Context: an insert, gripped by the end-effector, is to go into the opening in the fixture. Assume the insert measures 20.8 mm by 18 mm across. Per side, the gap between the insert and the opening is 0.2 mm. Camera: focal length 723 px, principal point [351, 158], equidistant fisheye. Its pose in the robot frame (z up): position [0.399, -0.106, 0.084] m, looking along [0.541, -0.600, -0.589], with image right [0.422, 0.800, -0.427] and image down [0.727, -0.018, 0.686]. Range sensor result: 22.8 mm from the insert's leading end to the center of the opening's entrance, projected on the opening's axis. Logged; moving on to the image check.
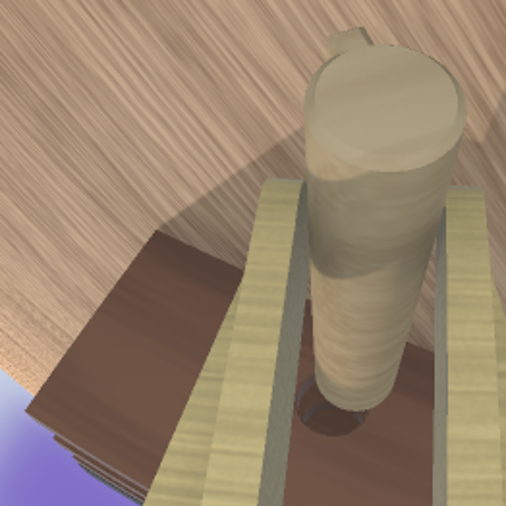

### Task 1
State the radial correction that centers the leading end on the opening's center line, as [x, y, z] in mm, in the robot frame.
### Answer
[-2.6, -4.6, 0.2]

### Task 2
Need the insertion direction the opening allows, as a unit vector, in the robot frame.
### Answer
[0.87, -0.49, 0.00]

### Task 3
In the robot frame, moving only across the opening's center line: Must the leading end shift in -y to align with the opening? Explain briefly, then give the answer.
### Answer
Move right ≈ -4.9 mm, along [0.46, 0.80, -0.39]
Move away from the camera ≈ 1.8 mm, along [-0.19, -0.34, -0.92]
y: -4.9 × 0.8 + 1.8 × -0.34 = -4.5 mm
So: yes

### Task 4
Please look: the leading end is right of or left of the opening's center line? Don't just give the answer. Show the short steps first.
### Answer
Leading end at [355, 374], opening at [333, 400]
Gap along the axis ≈ 22.8 mm
Pushed straight in, it lands at [352, 408]
Its miss has a component of 19.5 px right
Scale that way ≈ 3.94 px/mm
Offset = 19.5 / 3.94 = 4.9 mm
So: right

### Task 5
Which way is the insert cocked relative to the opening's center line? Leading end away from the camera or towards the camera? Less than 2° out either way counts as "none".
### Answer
away

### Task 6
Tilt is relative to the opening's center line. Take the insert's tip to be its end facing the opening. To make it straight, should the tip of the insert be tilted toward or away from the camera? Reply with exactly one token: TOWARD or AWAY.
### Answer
TOWARD

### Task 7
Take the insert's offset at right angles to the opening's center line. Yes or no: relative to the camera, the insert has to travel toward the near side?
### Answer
No

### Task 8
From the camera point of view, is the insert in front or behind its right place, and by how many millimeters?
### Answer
In front, 1.8 mm

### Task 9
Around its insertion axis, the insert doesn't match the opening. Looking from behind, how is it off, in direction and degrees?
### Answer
Counter-clockwise by 48°

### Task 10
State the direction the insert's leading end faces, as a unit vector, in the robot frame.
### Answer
[0.85, -0.53, -0.08]
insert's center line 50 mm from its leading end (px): [365, 282]
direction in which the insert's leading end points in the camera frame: [-0.03, 0.57, 0.82]
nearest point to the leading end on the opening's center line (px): [333, 365]
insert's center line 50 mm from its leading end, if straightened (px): [365, 258]
